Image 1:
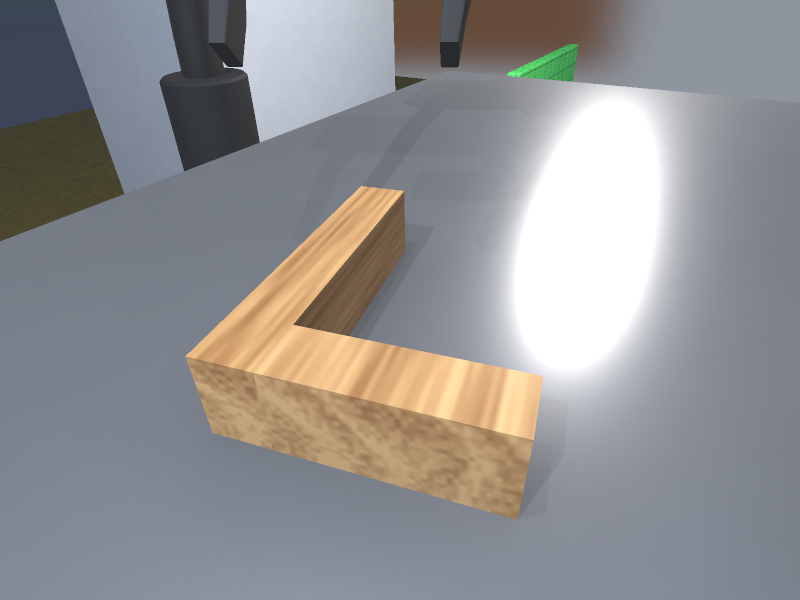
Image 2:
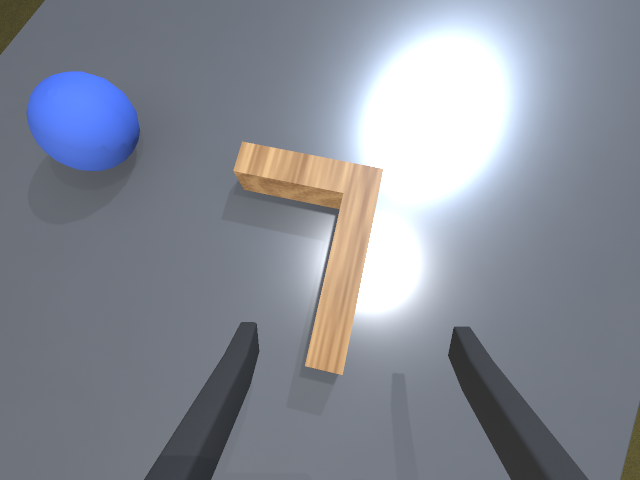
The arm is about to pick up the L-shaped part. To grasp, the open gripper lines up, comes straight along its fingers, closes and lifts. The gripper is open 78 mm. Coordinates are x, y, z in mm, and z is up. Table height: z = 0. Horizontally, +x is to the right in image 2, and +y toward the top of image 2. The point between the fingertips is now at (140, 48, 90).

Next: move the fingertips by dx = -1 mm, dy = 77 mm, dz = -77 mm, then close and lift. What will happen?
It's held firmly, and lifts cleanly.
